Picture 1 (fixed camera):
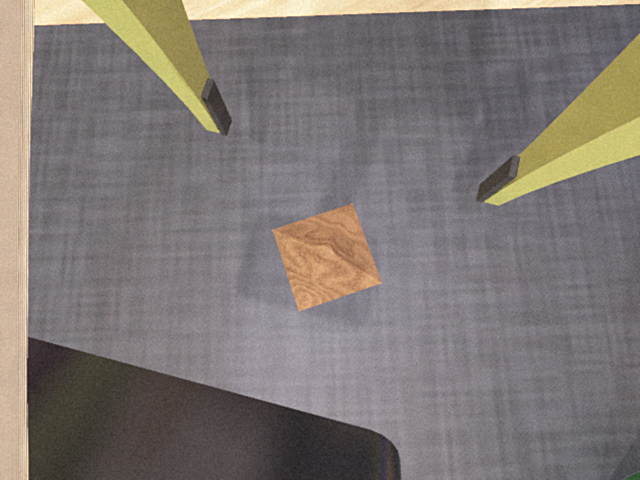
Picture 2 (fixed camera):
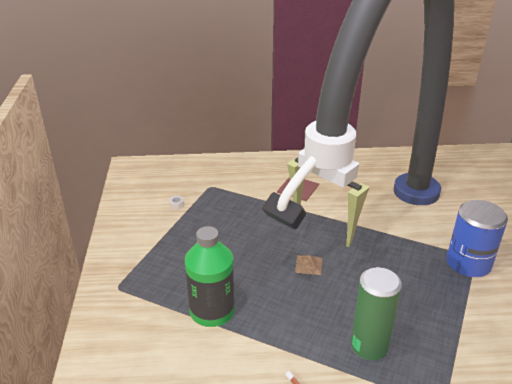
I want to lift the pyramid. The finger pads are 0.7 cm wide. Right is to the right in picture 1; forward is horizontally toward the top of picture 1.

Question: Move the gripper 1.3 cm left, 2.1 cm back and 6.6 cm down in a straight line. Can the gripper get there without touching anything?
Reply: No
